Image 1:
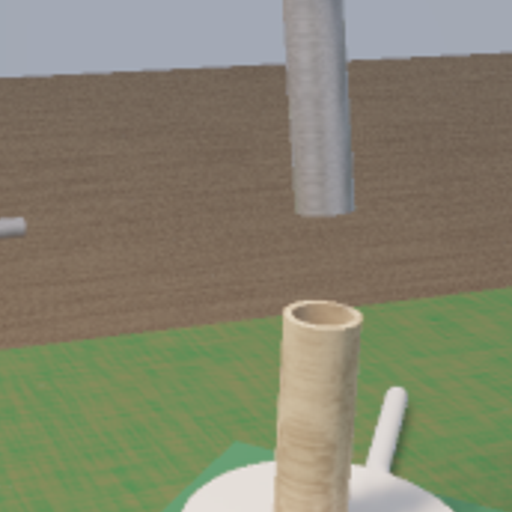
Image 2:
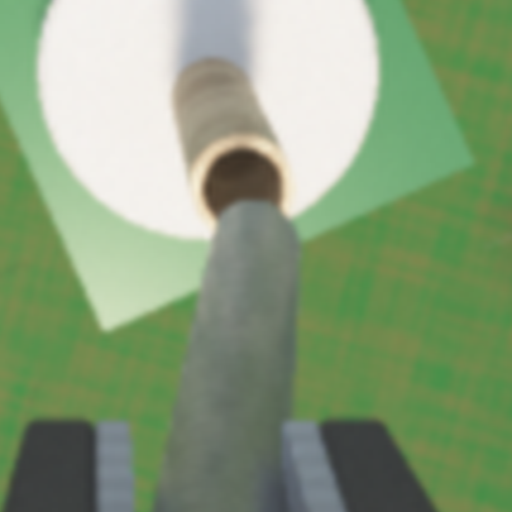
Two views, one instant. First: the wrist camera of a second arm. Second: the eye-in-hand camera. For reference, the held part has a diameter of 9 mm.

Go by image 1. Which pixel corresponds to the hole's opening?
(322, 314)

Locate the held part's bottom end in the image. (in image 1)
(325, 210)

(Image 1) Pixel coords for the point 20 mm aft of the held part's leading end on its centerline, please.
(317, 79)

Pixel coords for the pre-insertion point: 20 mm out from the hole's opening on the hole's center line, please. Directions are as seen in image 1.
(330, 190)

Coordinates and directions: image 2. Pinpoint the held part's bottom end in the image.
(255, 244)

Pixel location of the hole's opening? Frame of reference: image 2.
(243, 188)

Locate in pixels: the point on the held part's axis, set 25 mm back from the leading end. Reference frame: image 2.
(242, 350)

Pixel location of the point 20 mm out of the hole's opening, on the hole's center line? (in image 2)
(265, 253)

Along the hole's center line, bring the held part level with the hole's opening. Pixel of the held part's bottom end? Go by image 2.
(237, 190)

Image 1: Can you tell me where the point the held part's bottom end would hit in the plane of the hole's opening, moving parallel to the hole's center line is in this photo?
(318, 313)

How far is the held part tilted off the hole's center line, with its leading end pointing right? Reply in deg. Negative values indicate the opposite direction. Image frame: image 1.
7

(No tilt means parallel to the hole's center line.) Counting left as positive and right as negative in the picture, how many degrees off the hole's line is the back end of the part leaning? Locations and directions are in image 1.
7°

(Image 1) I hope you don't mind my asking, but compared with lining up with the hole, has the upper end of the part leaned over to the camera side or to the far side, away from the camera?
Far side

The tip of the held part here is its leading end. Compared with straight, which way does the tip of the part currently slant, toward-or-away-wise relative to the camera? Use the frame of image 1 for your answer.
Toward the camera

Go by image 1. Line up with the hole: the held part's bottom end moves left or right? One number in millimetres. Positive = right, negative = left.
0.6

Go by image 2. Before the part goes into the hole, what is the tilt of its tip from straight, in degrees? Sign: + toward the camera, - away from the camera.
-3°

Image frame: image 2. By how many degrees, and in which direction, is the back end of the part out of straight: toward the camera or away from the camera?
3°, toward the camera
